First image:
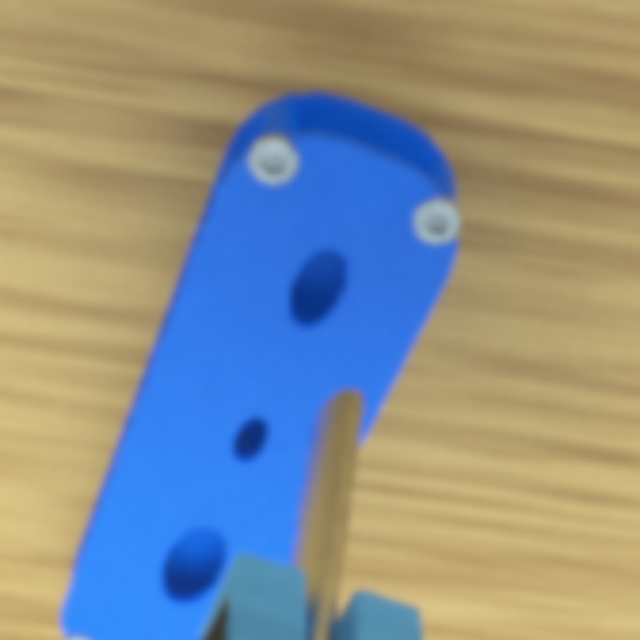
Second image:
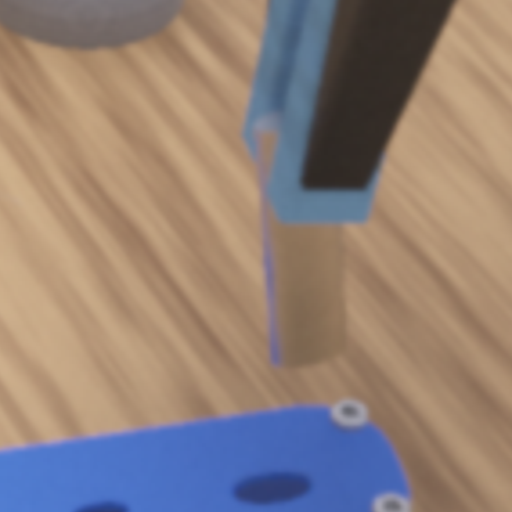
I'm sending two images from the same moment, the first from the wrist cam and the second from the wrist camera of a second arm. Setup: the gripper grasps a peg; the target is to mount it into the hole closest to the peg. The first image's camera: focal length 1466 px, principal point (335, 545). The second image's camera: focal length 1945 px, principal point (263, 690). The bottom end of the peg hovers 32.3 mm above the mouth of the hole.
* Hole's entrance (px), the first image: (317, 291)
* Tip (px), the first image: (337, 420)
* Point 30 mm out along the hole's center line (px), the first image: (305, 417)
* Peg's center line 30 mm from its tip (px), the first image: (311, 599)
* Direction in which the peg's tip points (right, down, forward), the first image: [0.10, -0.75, 0.66]
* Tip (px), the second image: (308, 353)
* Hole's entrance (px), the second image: (272, 486)
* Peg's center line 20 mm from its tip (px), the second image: (303, 253)
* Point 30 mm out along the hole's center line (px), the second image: (284, 352)
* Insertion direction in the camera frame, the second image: [-0.06, 0.63, 0.77]
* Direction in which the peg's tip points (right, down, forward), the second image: [0.06, 0.61, 0.79]
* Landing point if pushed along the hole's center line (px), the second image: (294, 497)
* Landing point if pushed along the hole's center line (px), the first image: (347, 283)
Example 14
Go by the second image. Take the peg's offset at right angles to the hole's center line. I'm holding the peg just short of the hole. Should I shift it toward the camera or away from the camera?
I should shift it away from the camera.
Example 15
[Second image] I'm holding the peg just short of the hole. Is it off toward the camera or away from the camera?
It's off toward the camera.
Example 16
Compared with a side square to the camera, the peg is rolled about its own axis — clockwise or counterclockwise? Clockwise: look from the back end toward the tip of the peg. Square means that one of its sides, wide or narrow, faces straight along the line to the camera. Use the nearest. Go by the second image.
Counterclockwise
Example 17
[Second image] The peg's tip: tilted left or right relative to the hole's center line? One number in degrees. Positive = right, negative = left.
7
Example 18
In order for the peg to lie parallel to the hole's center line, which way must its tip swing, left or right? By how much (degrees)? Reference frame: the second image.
Left, 7 degrees
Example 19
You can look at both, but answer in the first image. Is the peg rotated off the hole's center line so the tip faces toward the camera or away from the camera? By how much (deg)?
Toward, 6 degrees
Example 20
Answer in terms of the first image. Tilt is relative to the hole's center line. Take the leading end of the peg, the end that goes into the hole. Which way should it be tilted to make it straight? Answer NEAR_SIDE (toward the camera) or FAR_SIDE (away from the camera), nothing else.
FAR_SIDE
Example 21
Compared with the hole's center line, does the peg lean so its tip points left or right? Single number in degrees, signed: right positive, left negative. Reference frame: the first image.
3
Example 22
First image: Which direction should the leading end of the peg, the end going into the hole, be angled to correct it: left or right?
left
